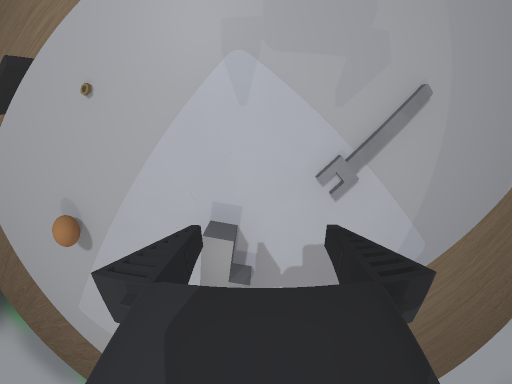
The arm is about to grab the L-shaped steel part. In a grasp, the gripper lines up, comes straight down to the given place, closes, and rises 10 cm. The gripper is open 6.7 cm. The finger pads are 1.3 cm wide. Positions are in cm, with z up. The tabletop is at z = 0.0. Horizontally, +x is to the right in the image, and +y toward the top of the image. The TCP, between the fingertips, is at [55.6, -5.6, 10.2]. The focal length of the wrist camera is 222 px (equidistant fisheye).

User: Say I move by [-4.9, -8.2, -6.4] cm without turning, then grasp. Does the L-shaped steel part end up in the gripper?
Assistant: No.

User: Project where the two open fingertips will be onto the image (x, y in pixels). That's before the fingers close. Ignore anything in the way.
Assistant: [179, 273] and [245, 277]

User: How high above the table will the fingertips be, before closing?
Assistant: 3.8 cm
